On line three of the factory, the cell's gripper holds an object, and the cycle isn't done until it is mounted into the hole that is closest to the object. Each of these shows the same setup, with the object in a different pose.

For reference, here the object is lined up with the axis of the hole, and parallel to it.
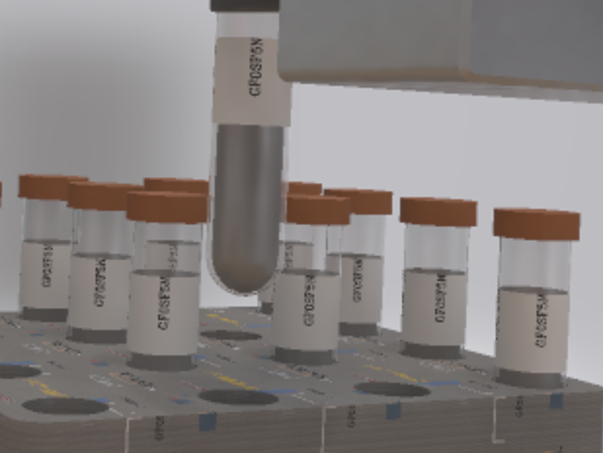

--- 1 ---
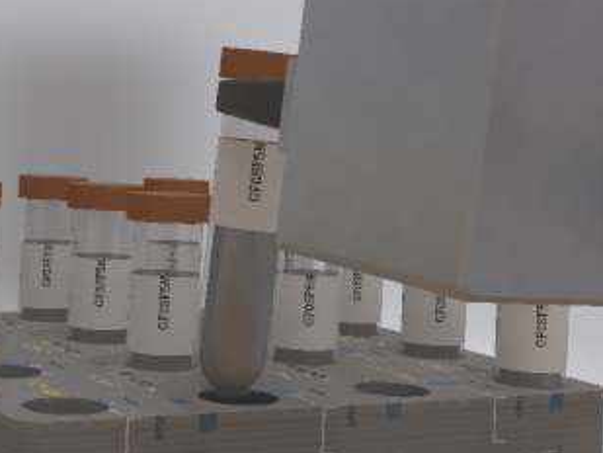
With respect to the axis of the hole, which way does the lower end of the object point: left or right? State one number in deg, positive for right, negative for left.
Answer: -4.3
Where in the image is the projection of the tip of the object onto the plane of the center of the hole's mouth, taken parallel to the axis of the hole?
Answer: [227, 396]

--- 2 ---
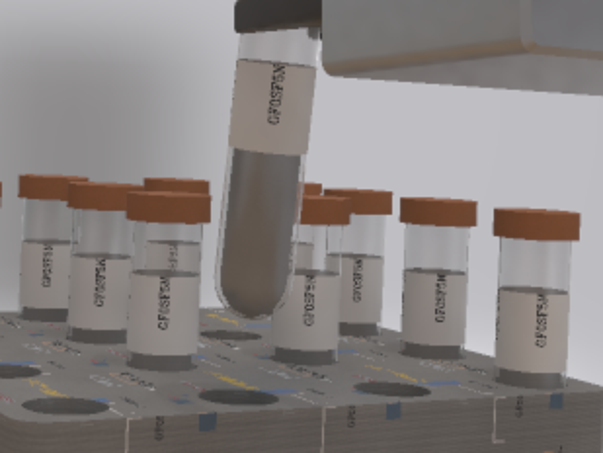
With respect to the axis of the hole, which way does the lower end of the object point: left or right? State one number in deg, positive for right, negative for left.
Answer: -3.5
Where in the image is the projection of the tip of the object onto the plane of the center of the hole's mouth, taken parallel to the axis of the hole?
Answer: [245, 398]

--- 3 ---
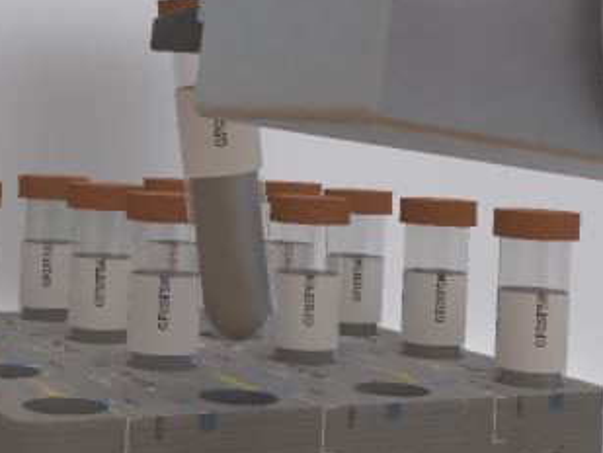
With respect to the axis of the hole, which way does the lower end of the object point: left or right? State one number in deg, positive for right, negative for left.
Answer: 8.4
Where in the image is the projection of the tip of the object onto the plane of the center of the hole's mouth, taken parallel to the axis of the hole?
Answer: [238, 398]

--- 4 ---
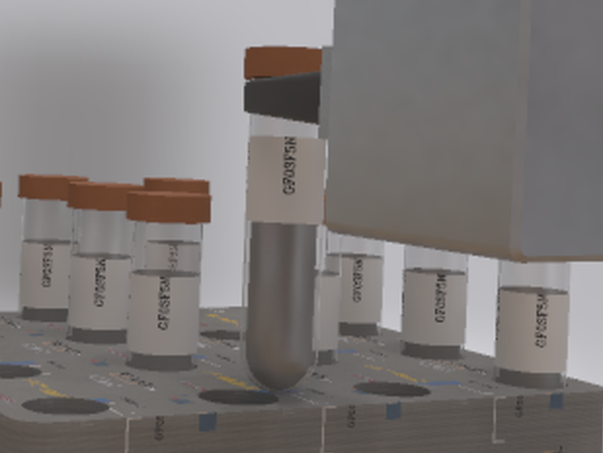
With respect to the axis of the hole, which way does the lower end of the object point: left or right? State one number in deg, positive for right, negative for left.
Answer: 0.2
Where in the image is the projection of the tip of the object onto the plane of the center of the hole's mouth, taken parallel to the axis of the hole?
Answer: [276, 397]

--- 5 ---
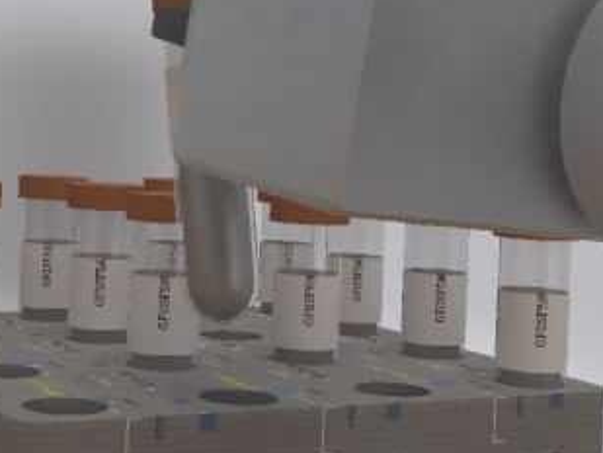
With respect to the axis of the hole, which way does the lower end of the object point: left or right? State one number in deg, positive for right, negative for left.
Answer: 7.2
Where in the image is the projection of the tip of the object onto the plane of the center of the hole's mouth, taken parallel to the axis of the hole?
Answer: [220, 398]

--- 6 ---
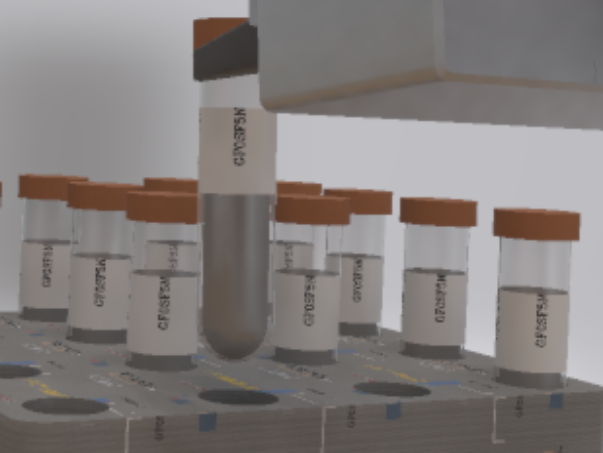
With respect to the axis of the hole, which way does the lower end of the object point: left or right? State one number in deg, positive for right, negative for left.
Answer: 1.7
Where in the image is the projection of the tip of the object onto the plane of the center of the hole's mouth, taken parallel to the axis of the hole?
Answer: [232, 393]

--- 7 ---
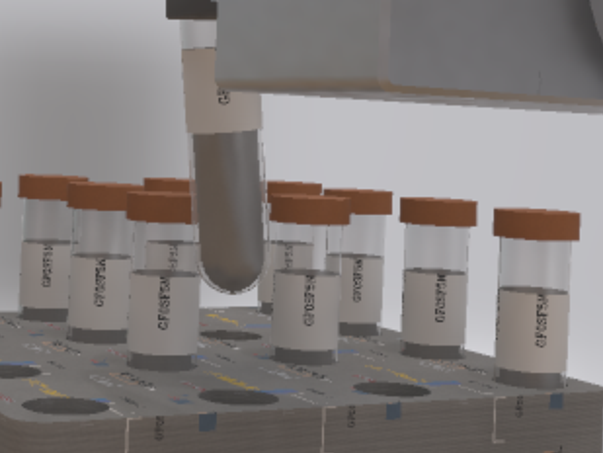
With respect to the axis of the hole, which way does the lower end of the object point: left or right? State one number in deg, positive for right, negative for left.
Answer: 6.2
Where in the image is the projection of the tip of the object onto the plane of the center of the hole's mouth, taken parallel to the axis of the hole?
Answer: [230, 386]
